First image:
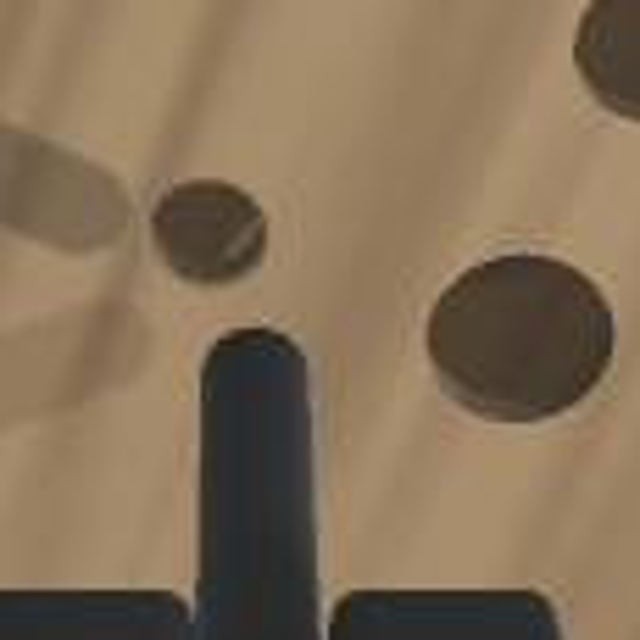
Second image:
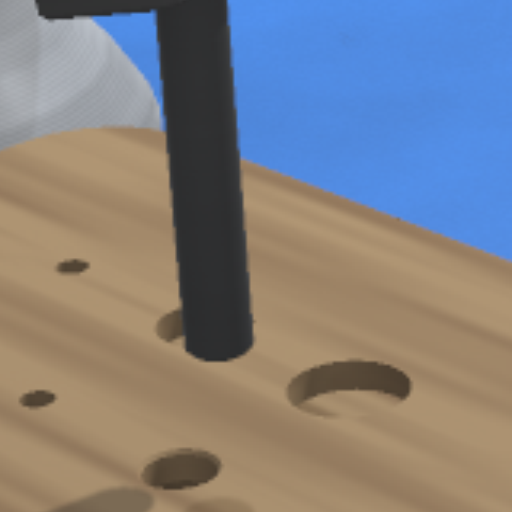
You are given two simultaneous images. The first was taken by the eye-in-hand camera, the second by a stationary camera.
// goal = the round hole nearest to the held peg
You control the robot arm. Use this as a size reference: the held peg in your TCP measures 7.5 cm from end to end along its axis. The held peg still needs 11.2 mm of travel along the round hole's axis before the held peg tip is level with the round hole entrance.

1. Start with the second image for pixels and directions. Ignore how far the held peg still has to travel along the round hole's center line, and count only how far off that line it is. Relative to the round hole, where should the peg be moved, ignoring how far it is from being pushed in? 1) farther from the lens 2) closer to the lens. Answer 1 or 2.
2
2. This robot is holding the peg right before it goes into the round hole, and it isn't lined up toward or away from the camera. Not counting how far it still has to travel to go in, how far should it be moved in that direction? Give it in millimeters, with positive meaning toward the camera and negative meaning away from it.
+0.7 mm
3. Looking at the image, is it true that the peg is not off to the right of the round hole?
No
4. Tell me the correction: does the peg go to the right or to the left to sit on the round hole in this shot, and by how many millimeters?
To the left, 4.5 millimeters
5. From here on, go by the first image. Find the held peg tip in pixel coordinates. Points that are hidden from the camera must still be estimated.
(254, 370)
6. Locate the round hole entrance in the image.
(205, 234)
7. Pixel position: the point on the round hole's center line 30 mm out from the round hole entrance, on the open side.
(199, 481)
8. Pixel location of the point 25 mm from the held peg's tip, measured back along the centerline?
(257, 603)
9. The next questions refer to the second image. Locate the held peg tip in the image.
(219, 348)
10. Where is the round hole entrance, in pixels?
(179, 468)
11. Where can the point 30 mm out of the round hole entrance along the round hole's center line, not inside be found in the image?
(151, 160)
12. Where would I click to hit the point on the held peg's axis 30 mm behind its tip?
(193, 31)
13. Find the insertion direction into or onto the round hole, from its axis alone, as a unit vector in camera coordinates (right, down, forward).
[0.07, 0.91, 0.41]
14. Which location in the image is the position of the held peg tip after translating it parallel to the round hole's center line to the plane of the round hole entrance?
(228, 460)
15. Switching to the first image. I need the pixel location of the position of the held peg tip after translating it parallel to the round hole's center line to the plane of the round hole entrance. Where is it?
(253, 285)
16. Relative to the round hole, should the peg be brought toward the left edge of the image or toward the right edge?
It should be brought toward the left edge.
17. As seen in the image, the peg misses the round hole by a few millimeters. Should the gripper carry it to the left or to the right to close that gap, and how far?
To the left, 3.0 mm
